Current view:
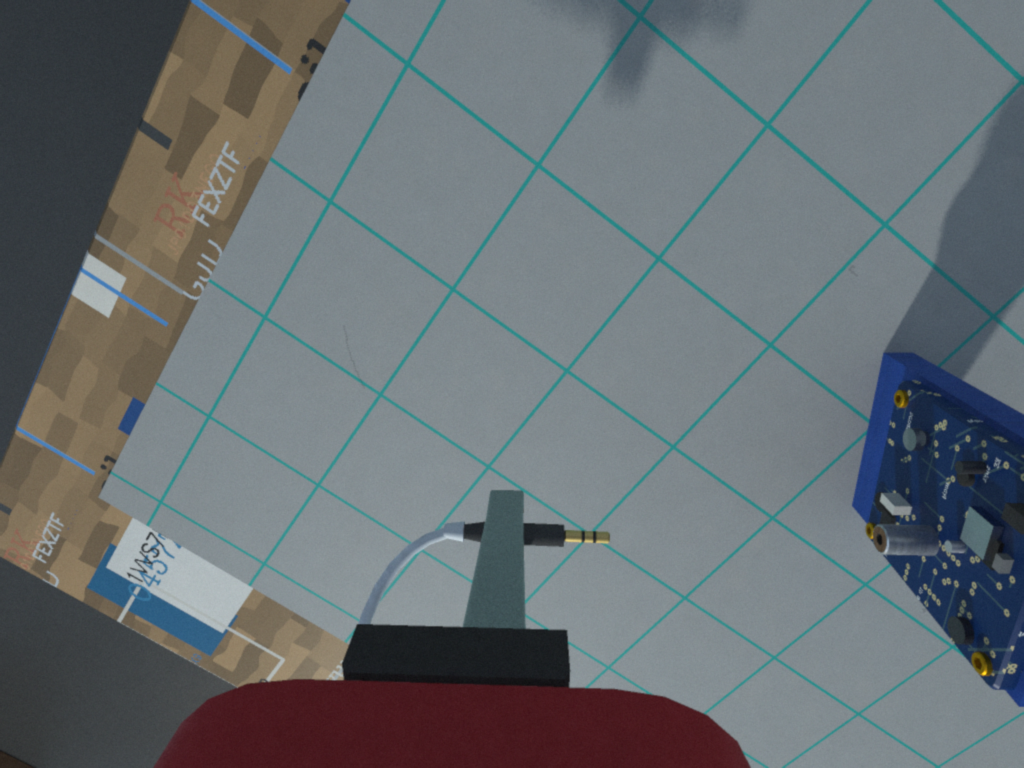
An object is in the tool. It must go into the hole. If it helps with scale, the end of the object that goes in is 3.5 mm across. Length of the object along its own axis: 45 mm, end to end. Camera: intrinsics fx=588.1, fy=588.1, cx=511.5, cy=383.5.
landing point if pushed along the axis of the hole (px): (903, 544)
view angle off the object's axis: 82°
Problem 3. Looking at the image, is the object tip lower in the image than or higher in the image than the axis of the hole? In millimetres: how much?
lower, 1 mm
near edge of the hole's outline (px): (882, 539)
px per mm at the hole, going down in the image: 3.3
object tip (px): (609, 537)
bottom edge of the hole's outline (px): (880, 545)
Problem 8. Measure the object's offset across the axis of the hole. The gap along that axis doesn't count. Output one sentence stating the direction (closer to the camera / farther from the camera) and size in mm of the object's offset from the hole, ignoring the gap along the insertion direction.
The object is 13 mm closer to the camera.
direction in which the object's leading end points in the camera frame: [1.00, 0.04, -0.02]
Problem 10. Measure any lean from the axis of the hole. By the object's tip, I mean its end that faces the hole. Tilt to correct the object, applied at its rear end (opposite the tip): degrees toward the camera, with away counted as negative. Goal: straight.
-4°
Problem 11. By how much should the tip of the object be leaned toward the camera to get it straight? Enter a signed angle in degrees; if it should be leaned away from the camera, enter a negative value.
4°
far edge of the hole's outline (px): (876, 539)
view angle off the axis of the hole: 64°
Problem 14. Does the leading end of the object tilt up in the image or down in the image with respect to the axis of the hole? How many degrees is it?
down, 1°
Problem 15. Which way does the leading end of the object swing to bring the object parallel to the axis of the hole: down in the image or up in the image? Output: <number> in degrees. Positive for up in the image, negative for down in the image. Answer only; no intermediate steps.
+1
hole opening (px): (879, 539)
